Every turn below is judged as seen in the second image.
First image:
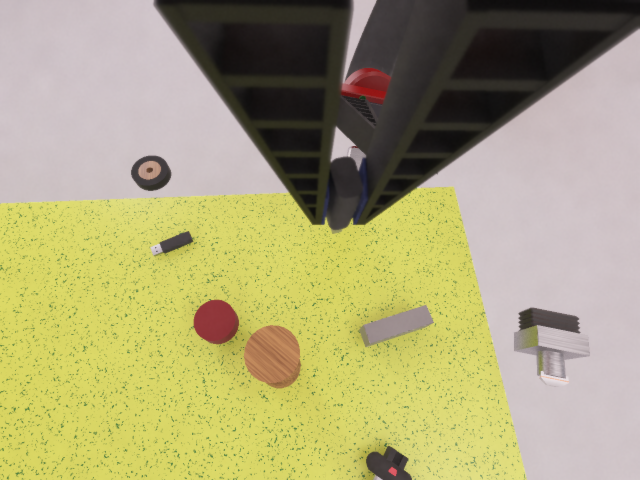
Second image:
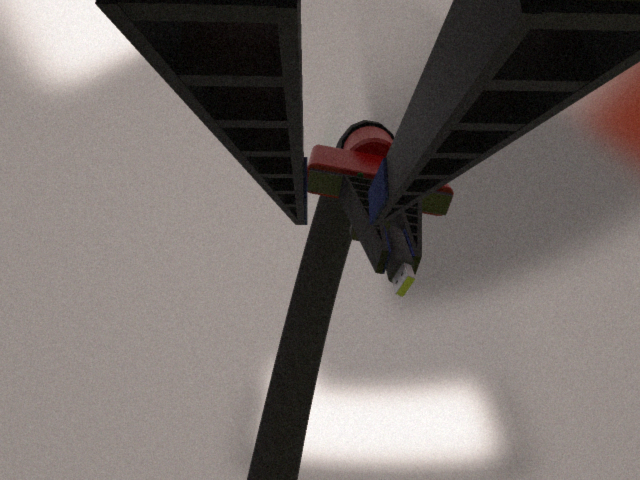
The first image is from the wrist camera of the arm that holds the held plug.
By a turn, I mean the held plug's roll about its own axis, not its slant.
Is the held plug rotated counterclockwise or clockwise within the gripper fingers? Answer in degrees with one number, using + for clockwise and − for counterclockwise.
14.1
